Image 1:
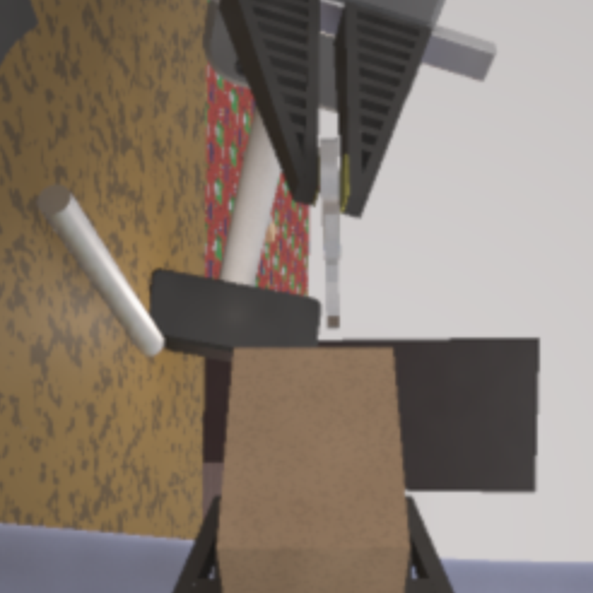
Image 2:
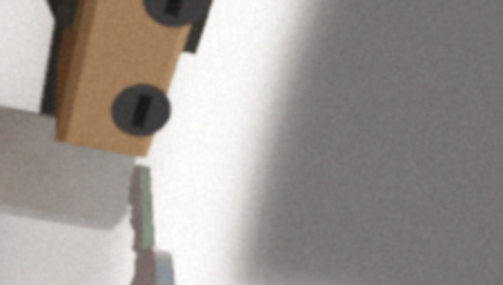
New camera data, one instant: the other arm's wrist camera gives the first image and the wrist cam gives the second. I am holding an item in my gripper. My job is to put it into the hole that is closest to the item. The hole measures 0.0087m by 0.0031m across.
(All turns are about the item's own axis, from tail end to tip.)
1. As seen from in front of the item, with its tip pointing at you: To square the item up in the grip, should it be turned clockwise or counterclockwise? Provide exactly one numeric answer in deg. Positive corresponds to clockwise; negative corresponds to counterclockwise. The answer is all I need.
19.0
